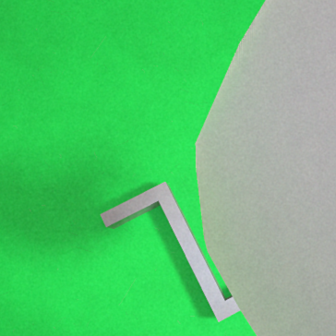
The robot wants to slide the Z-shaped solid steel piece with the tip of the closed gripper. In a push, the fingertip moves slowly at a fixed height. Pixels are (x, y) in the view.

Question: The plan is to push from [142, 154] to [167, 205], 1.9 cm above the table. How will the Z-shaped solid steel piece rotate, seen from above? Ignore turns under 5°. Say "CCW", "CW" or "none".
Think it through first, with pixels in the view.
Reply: In the view, it goes mostly down.
The center of mass is at [192, 249].
The push's line passes through the center of mass.
Pushing down, through the center of mass, slides it with almost no turn.
Answer: none
